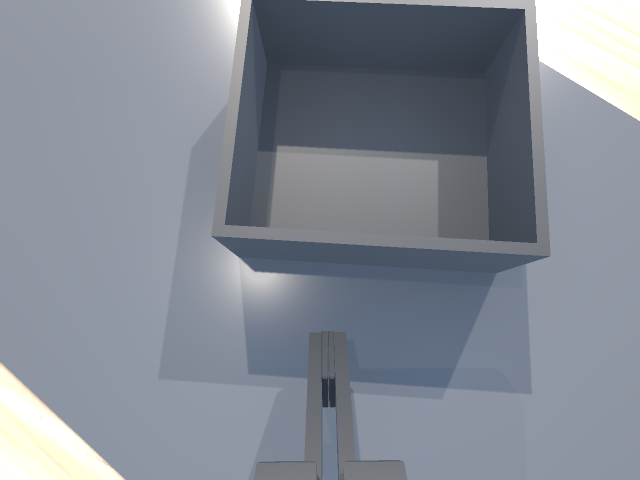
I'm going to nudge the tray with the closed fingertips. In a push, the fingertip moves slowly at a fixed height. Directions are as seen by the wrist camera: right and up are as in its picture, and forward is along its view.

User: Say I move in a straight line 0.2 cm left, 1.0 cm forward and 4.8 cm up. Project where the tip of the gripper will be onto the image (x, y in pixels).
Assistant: (323, 217)

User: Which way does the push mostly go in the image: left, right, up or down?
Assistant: up

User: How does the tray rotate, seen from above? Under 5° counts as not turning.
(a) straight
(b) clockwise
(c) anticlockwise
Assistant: b
